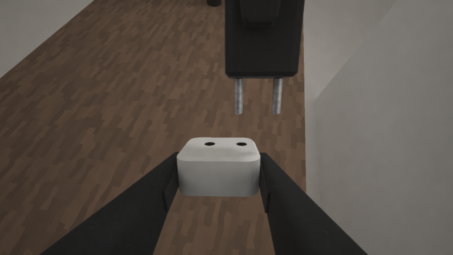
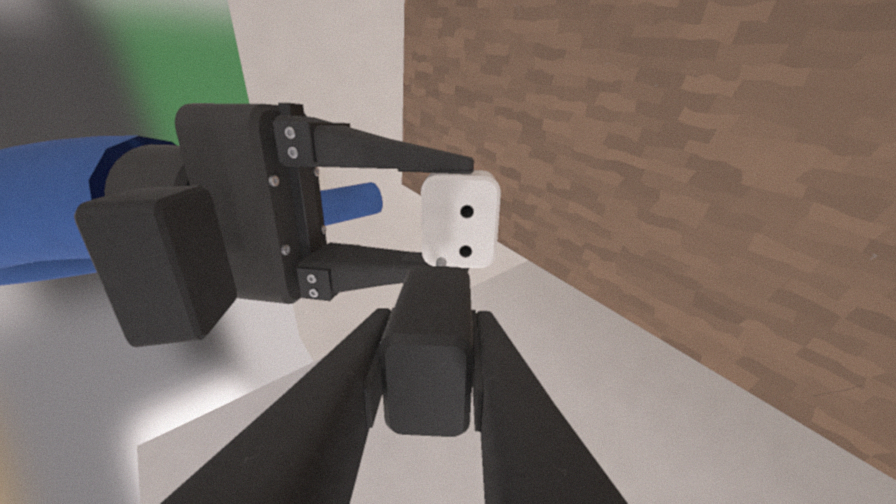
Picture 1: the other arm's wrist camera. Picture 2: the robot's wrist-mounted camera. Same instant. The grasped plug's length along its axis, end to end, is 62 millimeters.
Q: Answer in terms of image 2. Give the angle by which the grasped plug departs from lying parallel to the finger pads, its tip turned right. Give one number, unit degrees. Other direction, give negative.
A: 1
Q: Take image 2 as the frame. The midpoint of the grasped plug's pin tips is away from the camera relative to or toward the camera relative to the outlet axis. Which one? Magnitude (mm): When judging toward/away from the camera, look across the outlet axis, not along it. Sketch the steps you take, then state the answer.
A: Image 2: tip at [441, 282], outlet at [466, 232]
Image 1: tip at [256, 113], outlet at [225, 143]
Let g be the gap along the axis, d the offset away from image 2's camera, and s the offset to the right in image 2
s ≈ -9.4 mm
In image 2 it looks 20.8 mm out along the axis: 0.3 g + 0.95 d + 0.1 s = 20.8
In image 1 it looks 15.2 mm out along the axis: 0.94 g - 0.02 d + 0.33 s = 15.2
Solving: g = 19.8 mm, d = 16.6 mm
So: Away, 16.6 mm
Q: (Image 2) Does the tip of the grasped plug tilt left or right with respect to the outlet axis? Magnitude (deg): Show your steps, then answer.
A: Tip at [441, 282]
50 mm back along its center line: [430, 362]
If it were straight, that would be at [430, 362]
The difference has a component of 0.0 px left
At about 3.59 px/mm, that's 0.0 / 3.59 = 0.0 mm
Its back end leans asin(0.0 / 50) = 0° that way
So: 0 degrees
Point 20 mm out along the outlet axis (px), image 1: [225, 110]
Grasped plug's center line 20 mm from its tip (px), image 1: [258, 72]
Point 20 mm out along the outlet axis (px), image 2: [466, 247]
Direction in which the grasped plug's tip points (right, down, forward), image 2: [0.04, -0.36, 0.93]
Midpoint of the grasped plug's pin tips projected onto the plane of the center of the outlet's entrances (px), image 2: [443, 264]
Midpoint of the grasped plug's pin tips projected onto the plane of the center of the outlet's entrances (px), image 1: [255, 150]
